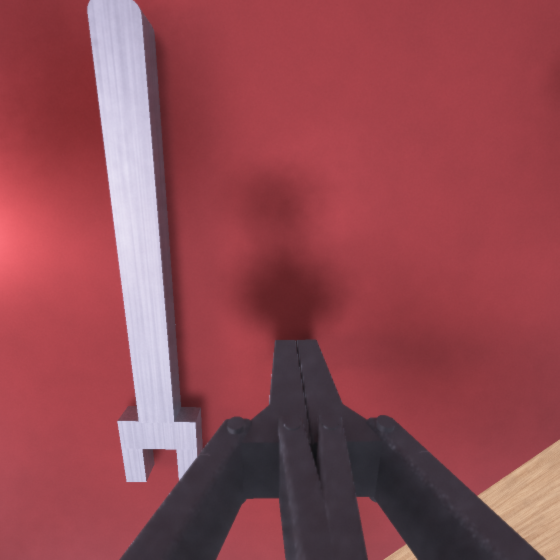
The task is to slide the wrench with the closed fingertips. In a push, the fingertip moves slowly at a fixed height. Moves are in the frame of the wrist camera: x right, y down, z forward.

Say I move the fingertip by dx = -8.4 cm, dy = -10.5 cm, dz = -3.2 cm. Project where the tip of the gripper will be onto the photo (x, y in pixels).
(57, 80)

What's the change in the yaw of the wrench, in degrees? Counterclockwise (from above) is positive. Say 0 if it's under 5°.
17
